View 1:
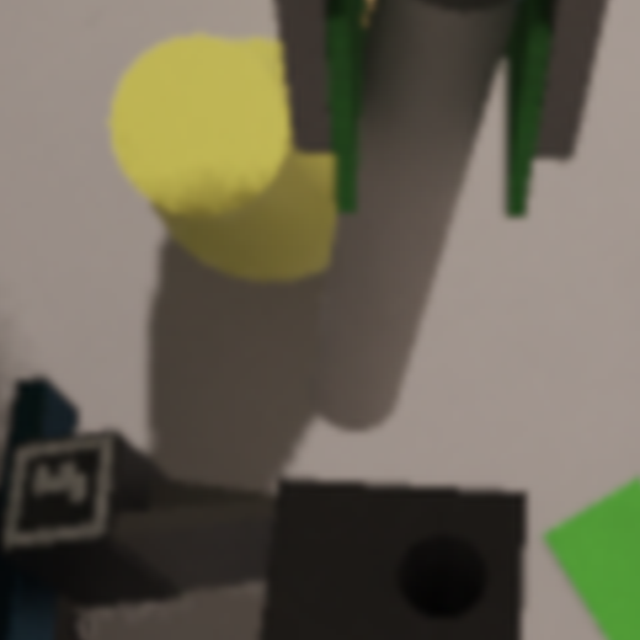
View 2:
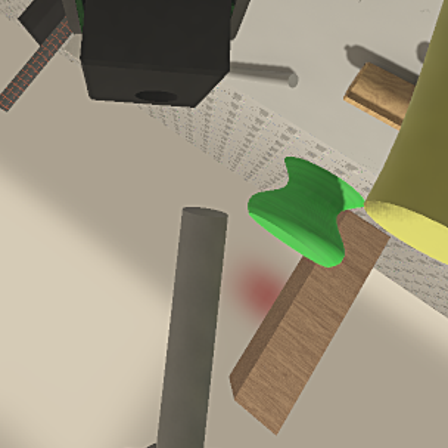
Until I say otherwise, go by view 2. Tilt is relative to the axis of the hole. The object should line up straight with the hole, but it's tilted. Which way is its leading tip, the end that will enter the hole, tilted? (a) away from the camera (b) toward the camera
b

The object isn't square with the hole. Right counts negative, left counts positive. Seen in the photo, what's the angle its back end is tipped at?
4°

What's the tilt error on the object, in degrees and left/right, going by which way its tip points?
4° right

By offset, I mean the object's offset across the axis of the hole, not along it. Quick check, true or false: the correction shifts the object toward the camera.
False

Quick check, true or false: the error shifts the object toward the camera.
True

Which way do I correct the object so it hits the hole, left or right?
left

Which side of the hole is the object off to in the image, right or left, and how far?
Right, 12 mm

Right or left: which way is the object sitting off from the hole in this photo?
right
